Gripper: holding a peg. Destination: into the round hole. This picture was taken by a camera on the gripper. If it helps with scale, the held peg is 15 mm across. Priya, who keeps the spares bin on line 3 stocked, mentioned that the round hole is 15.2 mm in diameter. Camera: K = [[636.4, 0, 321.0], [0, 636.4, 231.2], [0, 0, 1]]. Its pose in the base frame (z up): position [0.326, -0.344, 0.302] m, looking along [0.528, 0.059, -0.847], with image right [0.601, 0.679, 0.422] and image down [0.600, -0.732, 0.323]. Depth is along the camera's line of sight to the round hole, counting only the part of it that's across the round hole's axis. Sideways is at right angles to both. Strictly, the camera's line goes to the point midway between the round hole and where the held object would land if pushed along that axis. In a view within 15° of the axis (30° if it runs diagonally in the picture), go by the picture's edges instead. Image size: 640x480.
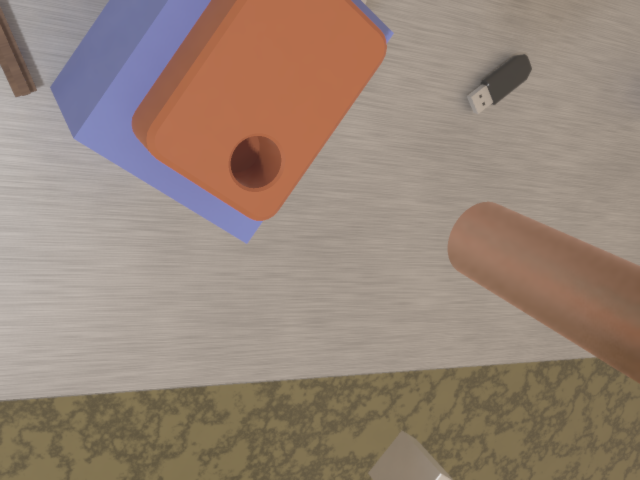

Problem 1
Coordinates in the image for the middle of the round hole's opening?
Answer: x=257, y=163
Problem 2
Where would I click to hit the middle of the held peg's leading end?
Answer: x=474, y=236
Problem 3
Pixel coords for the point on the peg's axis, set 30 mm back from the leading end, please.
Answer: x=596, y=300
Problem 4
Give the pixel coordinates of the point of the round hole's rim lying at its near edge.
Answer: x=235, y=150
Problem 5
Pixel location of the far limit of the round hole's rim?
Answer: x=278, y=175
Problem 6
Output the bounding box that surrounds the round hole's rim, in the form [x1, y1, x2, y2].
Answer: [231, 136, 282, 188]
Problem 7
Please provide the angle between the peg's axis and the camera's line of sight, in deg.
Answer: 44°
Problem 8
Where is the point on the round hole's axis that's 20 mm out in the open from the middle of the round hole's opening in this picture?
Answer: x=283, y=181
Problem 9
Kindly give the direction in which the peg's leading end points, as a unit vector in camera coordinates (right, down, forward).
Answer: [-0.43, -0.33, 0.84]
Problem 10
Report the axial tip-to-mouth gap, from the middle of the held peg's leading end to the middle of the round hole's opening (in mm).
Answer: 74.2 mm
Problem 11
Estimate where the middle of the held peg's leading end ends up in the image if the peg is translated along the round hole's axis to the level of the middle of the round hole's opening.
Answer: x=315, y=152
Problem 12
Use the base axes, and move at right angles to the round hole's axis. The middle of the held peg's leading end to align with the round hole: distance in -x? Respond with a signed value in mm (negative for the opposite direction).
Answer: +11.2
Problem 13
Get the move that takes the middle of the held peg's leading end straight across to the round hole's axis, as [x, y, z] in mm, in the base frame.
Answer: [-11.2, -14.3, 0.0]
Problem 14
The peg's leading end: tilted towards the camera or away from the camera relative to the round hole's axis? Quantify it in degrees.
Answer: Towards, 1°
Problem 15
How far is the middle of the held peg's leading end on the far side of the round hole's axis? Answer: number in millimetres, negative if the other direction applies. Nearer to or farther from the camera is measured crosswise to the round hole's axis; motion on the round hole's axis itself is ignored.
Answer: +14.4
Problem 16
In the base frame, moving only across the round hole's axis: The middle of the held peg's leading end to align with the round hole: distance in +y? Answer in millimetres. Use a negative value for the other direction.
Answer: -14.3
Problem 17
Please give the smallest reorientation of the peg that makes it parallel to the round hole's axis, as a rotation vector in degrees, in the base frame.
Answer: [0, -1, 0]
